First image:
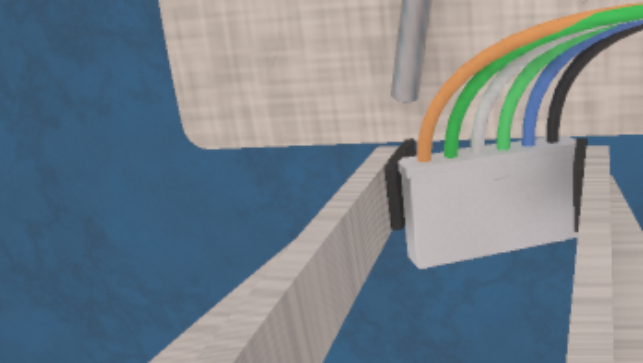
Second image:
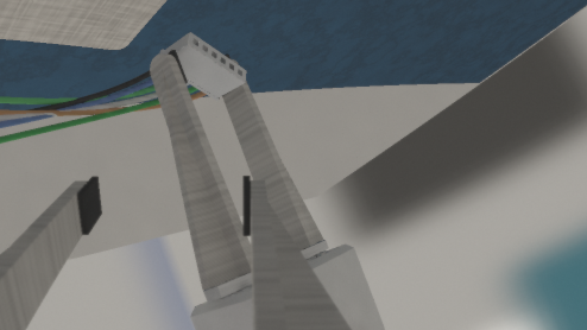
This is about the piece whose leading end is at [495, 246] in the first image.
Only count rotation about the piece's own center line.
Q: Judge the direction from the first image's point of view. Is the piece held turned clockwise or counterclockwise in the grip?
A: Counterclockwise
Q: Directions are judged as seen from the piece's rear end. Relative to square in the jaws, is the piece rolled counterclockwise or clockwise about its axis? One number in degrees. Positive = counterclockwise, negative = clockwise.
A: +30
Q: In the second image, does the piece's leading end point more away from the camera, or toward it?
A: Toward
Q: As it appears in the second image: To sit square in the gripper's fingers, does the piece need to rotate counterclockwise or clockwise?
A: Counterclockwise
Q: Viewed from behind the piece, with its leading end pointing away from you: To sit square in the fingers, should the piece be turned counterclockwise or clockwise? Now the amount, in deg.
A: Clockwise, 30 degrees
